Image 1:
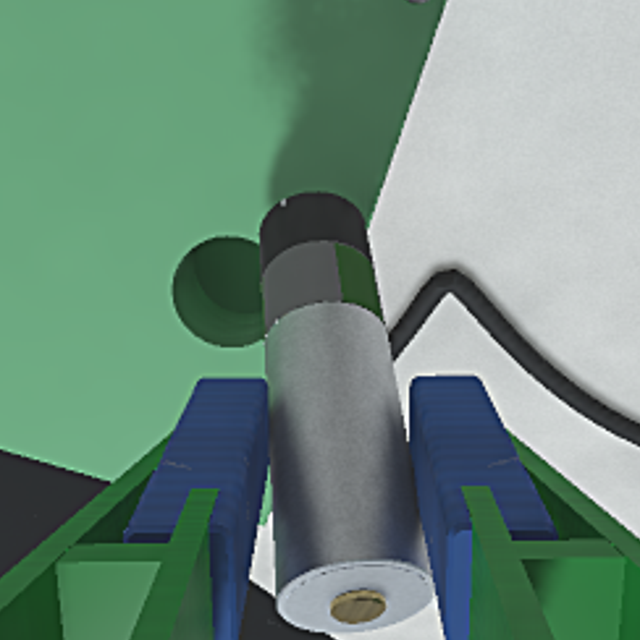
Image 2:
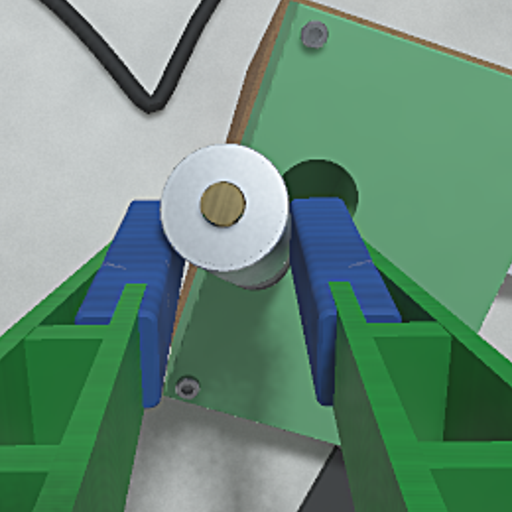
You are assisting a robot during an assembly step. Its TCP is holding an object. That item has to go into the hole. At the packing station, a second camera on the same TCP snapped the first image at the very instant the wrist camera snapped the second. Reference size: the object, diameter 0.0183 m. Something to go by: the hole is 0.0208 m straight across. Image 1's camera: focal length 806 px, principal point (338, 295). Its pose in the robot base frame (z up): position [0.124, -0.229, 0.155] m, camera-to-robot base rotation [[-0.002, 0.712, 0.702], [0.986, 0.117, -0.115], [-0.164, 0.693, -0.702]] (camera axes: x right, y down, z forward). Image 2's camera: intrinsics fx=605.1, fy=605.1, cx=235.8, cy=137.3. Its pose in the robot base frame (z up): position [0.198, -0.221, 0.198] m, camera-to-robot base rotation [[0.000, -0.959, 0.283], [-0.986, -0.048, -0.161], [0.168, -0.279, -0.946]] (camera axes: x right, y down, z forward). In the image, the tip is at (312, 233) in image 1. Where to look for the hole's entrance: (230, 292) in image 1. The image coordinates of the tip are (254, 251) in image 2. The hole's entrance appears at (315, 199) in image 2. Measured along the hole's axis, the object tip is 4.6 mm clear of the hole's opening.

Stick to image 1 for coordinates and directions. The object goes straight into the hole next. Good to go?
No. Swing the object's back end 5.7° left and 30.3° up in the image, pivoting on its tip. Shift the object 15.0 mm left and 11.7 mm down in the image. Then push it straight in.
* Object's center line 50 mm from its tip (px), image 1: (343, 486)
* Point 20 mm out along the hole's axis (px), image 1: (213, 323)
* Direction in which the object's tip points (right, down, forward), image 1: [-0.10, -0.70, 0.71]
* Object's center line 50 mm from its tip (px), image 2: (234, 221)
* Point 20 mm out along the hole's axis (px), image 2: (328, 231)
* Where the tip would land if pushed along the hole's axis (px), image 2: (254, 243)
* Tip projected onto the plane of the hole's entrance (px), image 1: (313, 228)
